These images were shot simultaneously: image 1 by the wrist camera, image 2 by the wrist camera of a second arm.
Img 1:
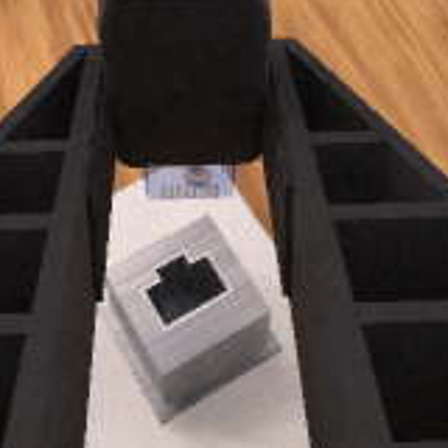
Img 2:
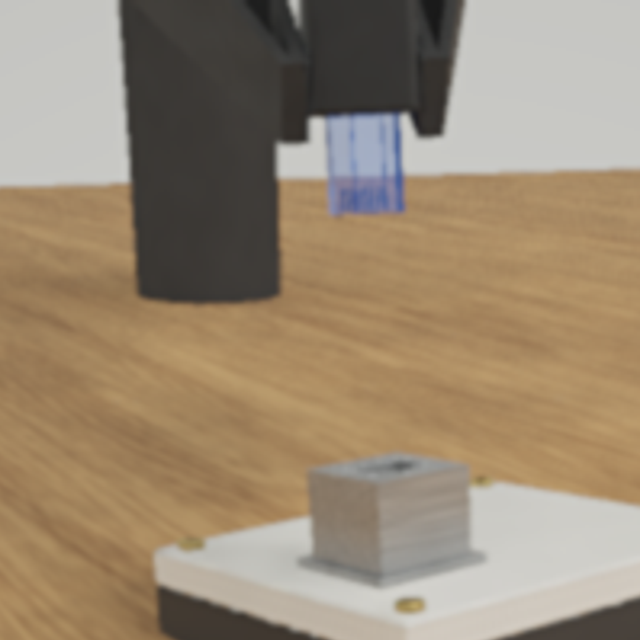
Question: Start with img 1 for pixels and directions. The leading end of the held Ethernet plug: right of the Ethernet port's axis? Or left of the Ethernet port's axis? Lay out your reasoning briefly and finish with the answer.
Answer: Leading end at (189, 177), Ethernet port at (186, 290)
Gap along the axis ≈ 42.2 mm
Pushed straight in, it lands at (193, 295)
Its miss has a component of 7.1 px right
Scale that way ≈ 5.93 px/mm
Offset = 7.1 / 5.93 = 1.2 mm
Final answer: right
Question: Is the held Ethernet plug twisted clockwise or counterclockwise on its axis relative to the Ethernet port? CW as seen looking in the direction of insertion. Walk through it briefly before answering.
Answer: Across its leading end, its midline runs from (147, 178) to (232, 176)
Matched to the Ethernet port, that would run from (152, 197) to (226, 157)
So it's rolled about 29° clockwise
Final answer: clockwise
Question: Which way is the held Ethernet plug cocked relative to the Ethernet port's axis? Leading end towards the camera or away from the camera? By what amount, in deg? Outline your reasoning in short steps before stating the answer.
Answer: Leading end at (189, 177)
30 mm back along its center line: (185, 51)
If it were straight, that would be at (185, 51)
The difference has a component of 0.0 px away from the camera
At about 7.35 px/mm, that's 0.0 / 7.35 = 0.0 mm
Its rear end leans asin(0.0 / 30) = 0° that way
Final answer: 0°
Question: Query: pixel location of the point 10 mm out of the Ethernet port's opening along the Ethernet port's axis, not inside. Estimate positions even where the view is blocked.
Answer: (185, 266)
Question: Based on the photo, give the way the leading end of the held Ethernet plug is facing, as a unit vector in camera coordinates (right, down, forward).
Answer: [0.02, 0.63, 0.77]
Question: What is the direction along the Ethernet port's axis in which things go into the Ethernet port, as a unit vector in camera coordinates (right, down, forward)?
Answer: [0.02, 0.63, 0.77]
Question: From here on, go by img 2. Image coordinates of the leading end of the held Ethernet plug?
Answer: (366, 213)
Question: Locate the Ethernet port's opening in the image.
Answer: (387, 466)
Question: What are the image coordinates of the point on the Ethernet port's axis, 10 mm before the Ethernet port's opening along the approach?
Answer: (384, 409)
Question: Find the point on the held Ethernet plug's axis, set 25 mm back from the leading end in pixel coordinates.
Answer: (358, 46)
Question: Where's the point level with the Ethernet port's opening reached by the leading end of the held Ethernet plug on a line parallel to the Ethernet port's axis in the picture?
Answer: (379, 466)
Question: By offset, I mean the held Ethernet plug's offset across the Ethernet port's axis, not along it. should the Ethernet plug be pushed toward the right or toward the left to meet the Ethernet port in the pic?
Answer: toward the right
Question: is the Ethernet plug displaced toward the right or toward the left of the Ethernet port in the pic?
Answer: toward the left
